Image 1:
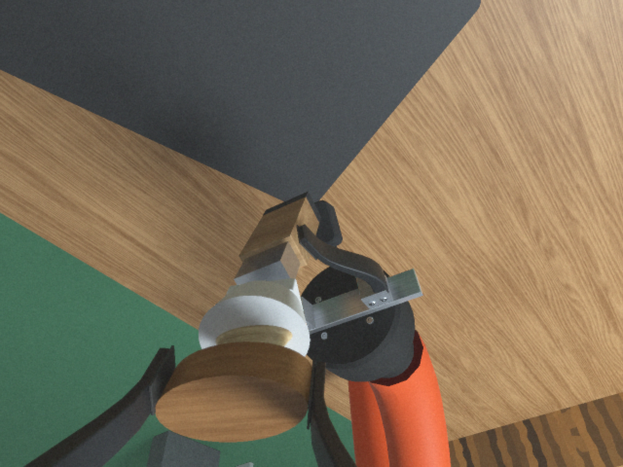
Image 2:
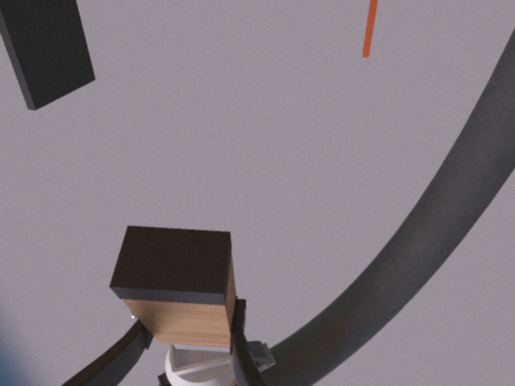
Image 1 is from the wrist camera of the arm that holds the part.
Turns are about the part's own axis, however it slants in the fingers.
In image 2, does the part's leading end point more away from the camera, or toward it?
toward
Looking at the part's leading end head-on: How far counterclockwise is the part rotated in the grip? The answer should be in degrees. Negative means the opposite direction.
-14
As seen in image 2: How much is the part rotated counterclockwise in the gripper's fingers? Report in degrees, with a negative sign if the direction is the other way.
-14
